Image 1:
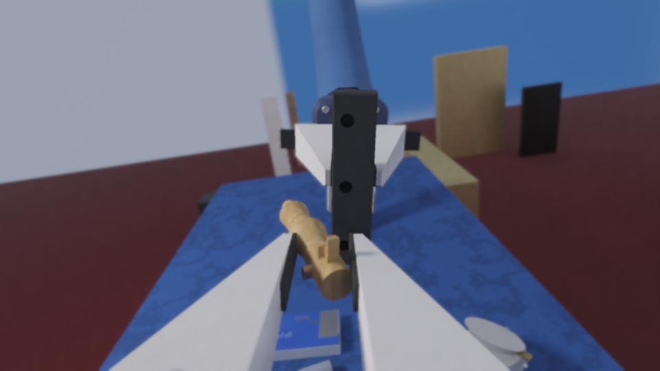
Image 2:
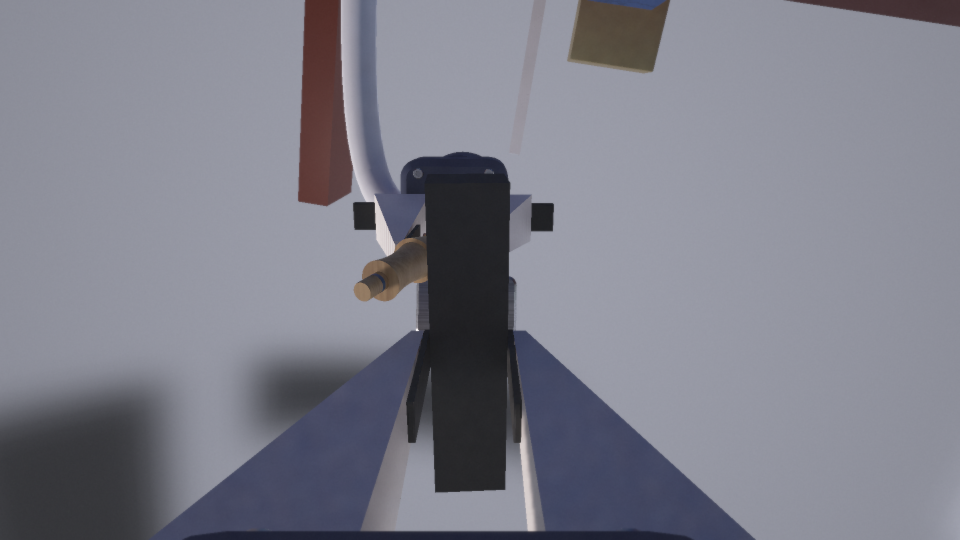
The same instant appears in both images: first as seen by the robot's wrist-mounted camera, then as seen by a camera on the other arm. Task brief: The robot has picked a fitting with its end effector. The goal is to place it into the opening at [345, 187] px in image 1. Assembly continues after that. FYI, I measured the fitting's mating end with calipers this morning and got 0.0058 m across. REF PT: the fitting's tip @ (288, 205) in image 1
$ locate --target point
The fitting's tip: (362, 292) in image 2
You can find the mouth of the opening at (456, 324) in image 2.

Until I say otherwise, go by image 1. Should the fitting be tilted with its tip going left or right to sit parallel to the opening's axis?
right
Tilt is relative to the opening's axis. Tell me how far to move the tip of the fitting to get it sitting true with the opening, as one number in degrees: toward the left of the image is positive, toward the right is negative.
-25°
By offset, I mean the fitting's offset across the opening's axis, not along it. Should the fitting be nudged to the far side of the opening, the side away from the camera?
No
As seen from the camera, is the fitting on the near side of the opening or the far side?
far
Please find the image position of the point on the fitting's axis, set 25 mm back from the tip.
(304, 231)
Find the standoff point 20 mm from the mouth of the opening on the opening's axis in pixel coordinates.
(343, 204)
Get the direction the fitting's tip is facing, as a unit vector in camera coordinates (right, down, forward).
[-0.35, -0.34, 0.87]
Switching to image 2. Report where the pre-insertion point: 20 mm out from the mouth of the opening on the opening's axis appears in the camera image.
(455, 298)
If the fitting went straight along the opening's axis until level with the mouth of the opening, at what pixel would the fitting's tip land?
(359, 297)
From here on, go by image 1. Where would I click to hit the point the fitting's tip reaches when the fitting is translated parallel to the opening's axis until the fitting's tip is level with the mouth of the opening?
(290, 202)
